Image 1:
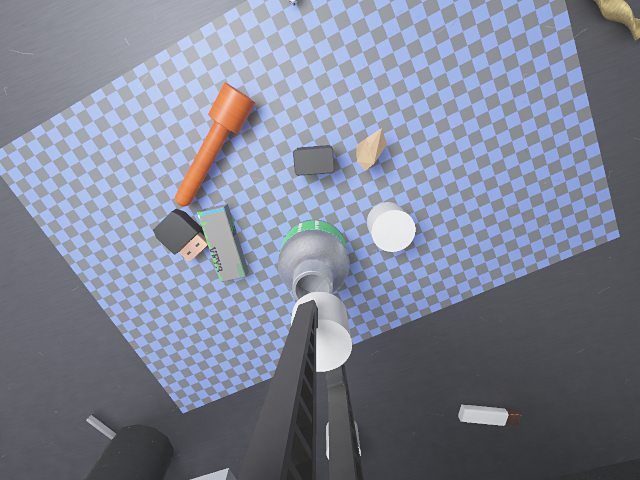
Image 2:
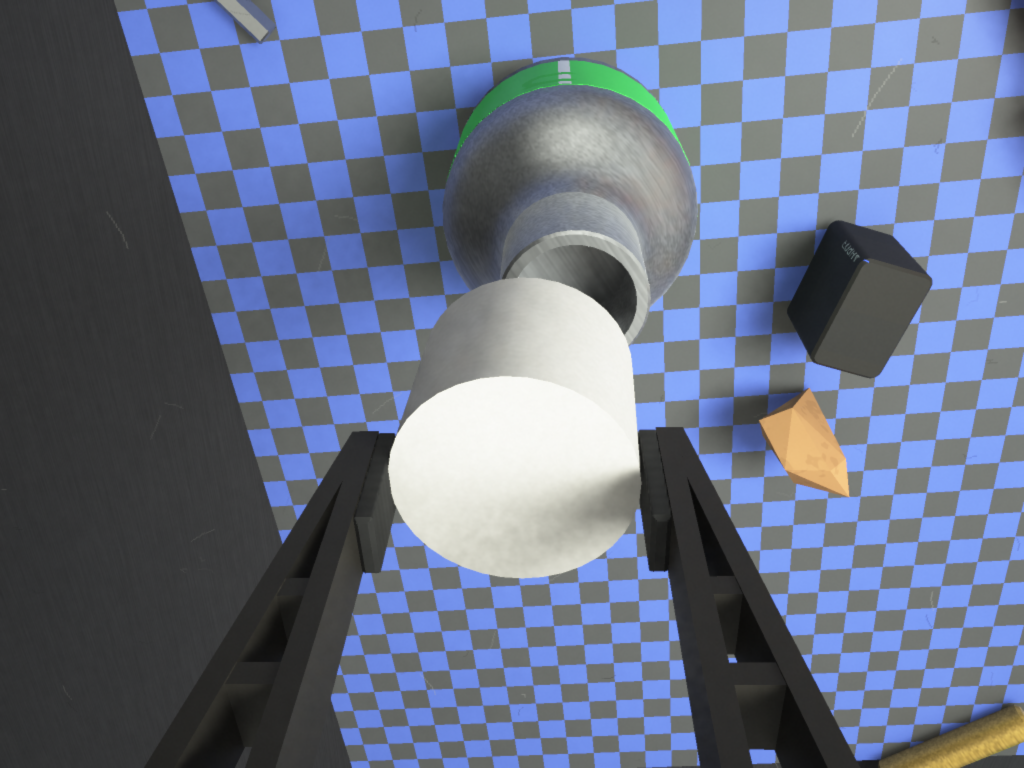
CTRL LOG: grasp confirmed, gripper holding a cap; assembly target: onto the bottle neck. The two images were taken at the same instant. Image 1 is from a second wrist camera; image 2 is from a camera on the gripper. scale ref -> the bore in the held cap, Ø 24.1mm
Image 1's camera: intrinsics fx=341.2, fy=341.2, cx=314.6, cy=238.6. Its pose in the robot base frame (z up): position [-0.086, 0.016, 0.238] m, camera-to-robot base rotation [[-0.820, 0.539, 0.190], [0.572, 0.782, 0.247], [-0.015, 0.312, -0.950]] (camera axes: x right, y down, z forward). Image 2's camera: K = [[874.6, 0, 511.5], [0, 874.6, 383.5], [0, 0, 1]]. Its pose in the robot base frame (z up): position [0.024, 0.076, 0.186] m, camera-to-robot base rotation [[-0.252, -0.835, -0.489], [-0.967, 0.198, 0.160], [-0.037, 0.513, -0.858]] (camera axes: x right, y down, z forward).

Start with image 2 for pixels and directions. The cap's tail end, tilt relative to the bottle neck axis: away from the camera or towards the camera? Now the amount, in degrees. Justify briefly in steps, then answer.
If it were straight, the cap would be seen about 30° from end-on
It's seen about 31° from end-on
Its tail end leans 31 - 30 = 1° away from the camera, so its leading end points towards the camera
Answer: 1 deg away
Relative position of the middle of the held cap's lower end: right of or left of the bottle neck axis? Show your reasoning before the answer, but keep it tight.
Leading end at (527, 372), bottle neck at (573, 303)
Gap along the axis ≈ 17.8 mm
Pushed straight on, it lands at (529, 313)
Its miss has a component of 44.2 px left
Scale that way ≈ 6.54 px/mm
Offset = 44.2 / 6.54 = 6.8 mm
Answer: left
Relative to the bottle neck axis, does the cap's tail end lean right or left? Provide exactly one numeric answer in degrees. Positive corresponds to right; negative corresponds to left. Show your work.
Leading end at (527, 372)
20 mm back along its center line: (516, 459)
If it were straight, that would be at (523, 458)
The difference has a component of 7.0 px left
At about 8.57 px/mm, that's 7.0 / 8.57 = 0.8 mm
Its tail end leans asin(0.8 / 20) = 2° that way, so its leading end points right
Answer: -2
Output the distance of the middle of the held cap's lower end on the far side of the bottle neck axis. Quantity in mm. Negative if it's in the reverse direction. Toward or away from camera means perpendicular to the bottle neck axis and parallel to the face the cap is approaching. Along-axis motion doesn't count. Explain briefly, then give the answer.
Image 2: leading end at (527, 372), bottle neck at (573, 303)
Image 1: leading end at (319, 315), bottle neck at (312, 290)
Let g be the gap along the axis, d the offset away from image 2's camera, and s the offset to the right in image 2
s ≈ -6.7 mm
In image 2 it looks 8.8 mm out along the axis: 0.43 g + 0.9 d + 0.05 s = 8.8
In image 1 it looks 12.9 mm out along the axis: 0.45 g - 0.37 d - 0.81 s = 12.9
Solving: g = 17.9 mm, d = 1.6 mm
Answer: 1.6
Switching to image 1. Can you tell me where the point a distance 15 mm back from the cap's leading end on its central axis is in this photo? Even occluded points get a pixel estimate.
(320, 333)
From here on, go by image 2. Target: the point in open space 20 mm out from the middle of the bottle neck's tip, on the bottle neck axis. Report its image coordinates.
(577, 369)
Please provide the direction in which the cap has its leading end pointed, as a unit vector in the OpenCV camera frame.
[0.08, -0.52, 0.85]
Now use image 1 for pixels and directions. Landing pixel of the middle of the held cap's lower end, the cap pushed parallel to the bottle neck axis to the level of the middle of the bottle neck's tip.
(319, 299)
